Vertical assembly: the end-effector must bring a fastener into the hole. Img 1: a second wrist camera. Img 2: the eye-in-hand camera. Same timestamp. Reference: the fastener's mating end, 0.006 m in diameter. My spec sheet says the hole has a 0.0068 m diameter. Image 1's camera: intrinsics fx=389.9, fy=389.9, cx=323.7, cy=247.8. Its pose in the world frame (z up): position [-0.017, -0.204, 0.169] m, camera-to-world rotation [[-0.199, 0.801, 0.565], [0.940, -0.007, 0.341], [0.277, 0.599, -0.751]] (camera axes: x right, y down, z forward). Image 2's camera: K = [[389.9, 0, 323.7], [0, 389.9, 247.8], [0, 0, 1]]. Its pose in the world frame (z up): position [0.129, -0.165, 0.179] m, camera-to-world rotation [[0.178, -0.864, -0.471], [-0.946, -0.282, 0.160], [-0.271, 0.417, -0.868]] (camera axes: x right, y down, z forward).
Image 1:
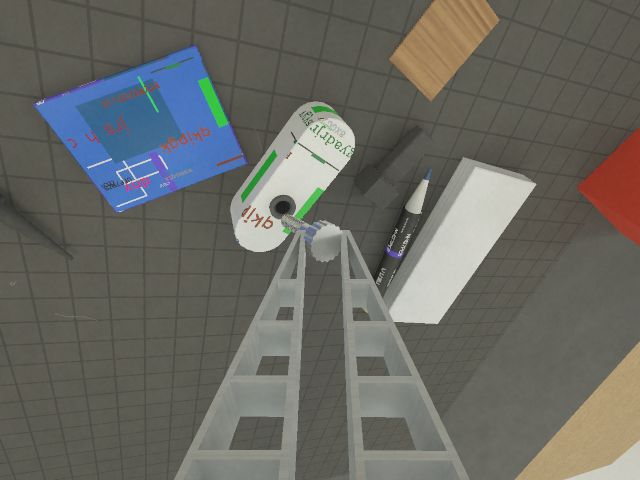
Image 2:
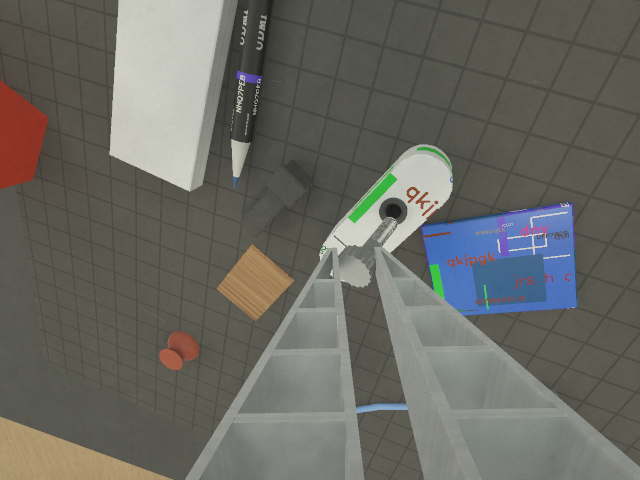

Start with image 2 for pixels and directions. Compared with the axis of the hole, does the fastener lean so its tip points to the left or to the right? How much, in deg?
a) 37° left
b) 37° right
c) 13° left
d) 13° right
d
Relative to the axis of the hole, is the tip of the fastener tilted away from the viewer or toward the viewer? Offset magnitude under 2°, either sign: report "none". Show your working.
Tip at (391,222)
30 mm back along its center line: (354,268)
If it were straight, that would be at (379,255)
The difference has a component of 23.7 px away from the viewer
At about 2.59 px/mm, that's 23.7 / 2.59 = 9.2 mm
Its tail end leans asin(9.2 / 30) = 18° that way, so its tip points toward the viewer
So: Toward
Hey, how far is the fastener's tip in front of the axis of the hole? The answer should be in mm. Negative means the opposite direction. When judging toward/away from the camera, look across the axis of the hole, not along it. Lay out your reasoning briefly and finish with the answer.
Image 2: tip at (391,222), hole at (392,212)
Image 1: tip at (286,220), hole at (283,208)
Let g be the gap along the axis, d the offset away from image 2's camera, and s the offset to the right in image 2
s ≈ 0.6 mm
In image 2 it looks 4.1 mm out along the axis: 0.35 g + 0.94 d - 0.01 s = 4.1
In image 1 it looks 5.2 mm out along the axis: 0.55 g - 0.73 d - 0.4 s = 5.2
Solving: g = 10.5 mm, d = 0.5 mm
So: -0.5
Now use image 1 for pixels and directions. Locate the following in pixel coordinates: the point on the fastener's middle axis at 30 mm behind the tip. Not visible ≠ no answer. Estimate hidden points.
(325,242)
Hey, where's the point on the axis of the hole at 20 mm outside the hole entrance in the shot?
(292,234)
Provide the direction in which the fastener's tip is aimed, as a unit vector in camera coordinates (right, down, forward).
[-0.54, -0.32, 0.78]
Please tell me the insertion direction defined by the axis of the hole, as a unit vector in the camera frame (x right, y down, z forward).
[-0.28, -0.60, 0.75]
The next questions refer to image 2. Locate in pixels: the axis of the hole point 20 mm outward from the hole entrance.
(386,230)
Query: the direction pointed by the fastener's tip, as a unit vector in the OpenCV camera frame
[0.53, -0.57, 0.62]
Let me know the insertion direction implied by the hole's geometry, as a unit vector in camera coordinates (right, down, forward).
[0.27, -0.42, 0.87]
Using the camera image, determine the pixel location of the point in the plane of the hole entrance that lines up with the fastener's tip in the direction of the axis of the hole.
(394,213)
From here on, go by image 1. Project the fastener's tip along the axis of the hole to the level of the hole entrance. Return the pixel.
(281,207)
